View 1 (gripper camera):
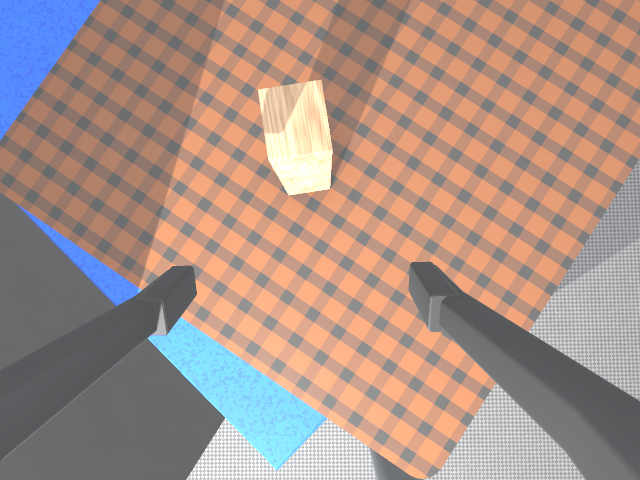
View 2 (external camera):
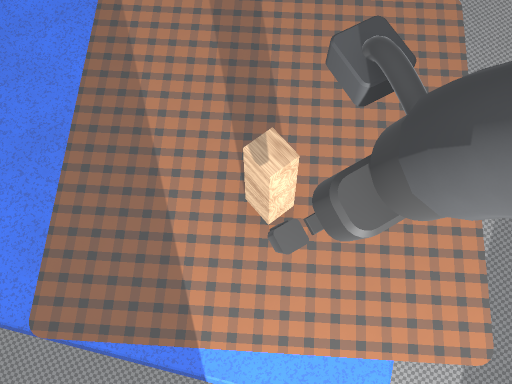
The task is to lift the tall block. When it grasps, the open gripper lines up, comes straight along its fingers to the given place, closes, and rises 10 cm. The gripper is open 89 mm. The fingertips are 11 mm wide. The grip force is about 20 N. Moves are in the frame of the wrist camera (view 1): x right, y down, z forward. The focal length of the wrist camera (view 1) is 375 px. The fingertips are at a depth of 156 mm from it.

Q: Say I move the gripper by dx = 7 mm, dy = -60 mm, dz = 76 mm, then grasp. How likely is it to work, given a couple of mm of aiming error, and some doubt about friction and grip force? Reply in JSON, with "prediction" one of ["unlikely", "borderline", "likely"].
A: {"prediction": "borderline"}

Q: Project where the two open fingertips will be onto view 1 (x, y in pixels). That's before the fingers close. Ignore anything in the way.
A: [248, 170] and [391, 167]

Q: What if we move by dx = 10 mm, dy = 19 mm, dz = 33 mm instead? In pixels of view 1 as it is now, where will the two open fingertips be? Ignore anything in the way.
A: [237, 312] and [414, 309]

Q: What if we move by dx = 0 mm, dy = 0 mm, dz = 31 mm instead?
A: [216, 274] and [394, 271]
